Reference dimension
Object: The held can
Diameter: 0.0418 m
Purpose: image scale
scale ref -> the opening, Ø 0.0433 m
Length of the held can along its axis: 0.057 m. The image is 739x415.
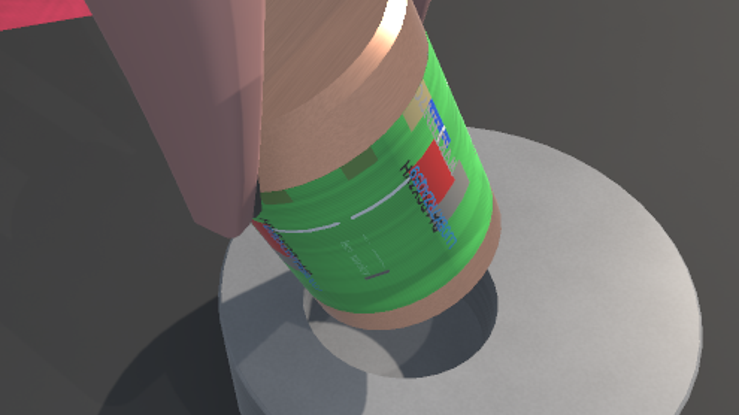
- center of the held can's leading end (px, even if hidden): (402, 247)
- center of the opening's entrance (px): (398, 294)
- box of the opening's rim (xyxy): [303, 223, 497, 378]
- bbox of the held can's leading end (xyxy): [321, 177, 493, 326]
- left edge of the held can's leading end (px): (322, 259)
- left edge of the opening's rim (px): (304, 283)
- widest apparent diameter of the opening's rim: 195 px
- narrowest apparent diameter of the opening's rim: 154 px
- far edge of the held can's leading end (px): (407, 179)
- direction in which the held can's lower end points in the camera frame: [0.48, 0.52, 0.71]
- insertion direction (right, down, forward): [0.07, 0.59, 0.80]
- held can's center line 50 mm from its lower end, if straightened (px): (428, 38)
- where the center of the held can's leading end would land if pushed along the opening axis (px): (397, 290)

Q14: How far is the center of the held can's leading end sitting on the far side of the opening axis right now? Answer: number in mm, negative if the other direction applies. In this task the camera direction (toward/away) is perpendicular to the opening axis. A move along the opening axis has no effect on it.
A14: +1.3

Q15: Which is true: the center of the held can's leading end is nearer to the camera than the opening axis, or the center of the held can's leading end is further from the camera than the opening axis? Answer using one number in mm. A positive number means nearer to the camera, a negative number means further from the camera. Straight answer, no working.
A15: -1.3
